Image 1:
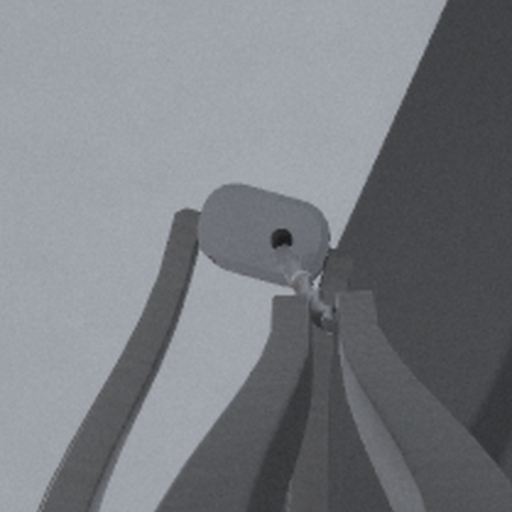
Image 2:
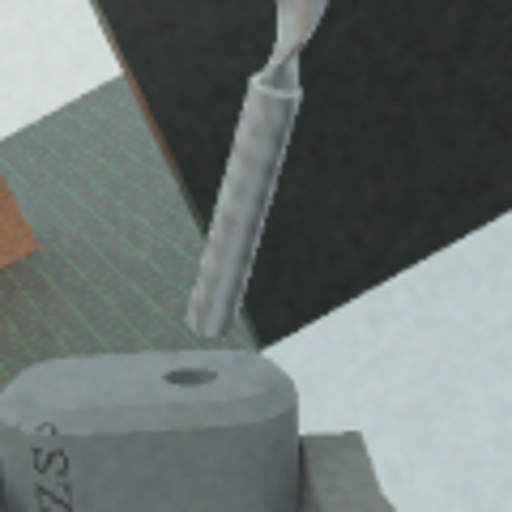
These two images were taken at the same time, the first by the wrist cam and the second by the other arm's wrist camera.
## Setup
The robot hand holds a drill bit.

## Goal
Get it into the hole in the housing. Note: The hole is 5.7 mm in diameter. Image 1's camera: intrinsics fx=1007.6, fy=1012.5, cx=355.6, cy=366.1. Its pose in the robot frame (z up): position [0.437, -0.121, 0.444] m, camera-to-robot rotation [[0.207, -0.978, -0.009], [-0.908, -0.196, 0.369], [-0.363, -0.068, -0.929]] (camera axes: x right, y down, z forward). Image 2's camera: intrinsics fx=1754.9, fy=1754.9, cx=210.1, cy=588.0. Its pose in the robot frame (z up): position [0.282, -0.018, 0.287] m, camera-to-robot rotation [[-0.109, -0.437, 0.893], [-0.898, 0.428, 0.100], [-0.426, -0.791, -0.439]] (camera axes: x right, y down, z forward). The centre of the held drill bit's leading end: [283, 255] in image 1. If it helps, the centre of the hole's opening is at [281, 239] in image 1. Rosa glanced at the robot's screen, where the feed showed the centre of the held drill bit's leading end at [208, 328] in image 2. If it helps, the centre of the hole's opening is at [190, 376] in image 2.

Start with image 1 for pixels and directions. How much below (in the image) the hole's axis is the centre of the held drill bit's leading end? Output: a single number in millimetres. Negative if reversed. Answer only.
4.3
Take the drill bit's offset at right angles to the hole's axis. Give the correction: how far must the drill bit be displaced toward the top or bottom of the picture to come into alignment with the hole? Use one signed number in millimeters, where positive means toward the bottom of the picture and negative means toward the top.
-4.3 mm
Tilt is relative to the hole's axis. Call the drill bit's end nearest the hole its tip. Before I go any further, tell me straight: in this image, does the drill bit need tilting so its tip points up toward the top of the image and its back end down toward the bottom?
No
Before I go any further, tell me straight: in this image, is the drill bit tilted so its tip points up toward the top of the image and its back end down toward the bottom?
Yes
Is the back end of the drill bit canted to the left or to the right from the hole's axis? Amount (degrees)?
11° right
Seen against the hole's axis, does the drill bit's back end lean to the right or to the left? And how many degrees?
11° right
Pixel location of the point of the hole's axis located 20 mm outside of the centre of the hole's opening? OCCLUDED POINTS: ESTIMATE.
[277, 230]
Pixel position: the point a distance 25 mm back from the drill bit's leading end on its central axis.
[300, 279]
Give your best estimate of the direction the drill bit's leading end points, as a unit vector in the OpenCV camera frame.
[-0.21, -0.31, 0.93]
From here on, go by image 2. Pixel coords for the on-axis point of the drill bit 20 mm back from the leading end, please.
[256, 156]
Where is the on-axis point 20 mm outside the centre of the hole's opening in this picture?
[182, 192]
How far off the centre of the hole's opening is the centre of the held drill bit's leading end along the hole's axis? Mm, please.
6.6 mm
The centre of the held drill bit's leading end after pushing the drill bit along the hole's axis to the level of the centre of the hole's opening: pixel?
[210, 388]
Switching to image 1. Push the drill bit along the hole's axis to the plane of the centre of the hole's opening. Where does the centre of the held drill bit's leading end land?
[285, 257]
